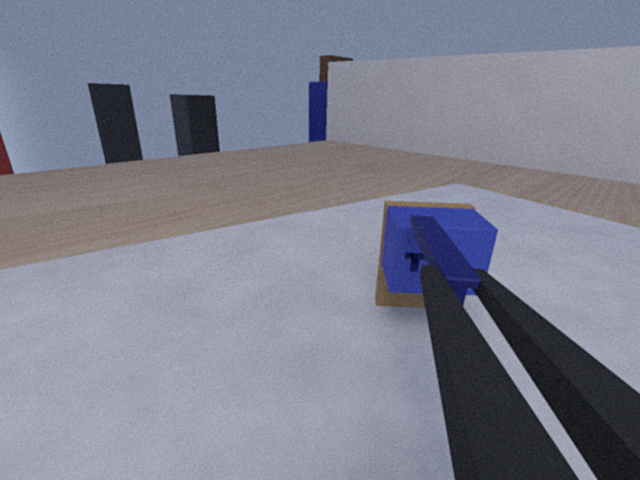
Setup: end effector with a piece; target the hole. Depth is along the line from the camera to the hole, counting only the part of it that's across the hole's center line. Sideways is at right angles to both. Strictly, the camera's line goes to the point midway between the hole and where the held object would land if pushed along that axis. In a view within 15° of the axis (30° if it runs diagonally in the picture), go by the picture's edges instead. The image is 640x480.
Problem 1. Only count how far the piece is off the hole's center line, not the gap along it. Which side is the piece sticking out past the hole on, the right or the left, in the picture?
right
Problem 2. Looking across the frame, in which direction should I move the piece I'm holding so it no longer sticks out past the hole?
To the left.
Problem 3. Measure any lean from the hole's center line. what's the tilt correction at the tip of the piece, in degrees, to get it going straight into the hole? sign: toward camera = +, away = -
+1.6°
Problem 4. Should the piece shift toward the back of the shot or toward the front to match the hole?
Toward the back
